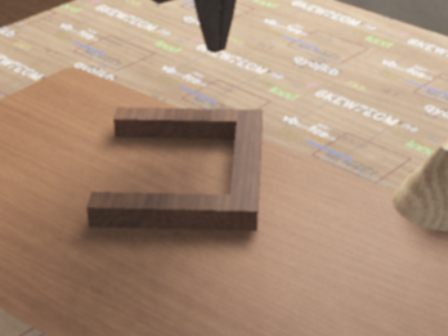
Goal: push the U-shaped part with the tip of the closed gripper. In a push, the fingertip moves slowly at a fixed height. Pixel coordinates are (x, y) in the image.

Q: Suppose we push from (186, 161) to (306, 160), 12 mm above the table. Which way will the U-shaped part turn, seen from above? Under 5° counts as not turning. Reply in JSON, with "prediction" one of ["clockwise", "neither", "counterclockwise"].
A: {"prediction": "neither"}
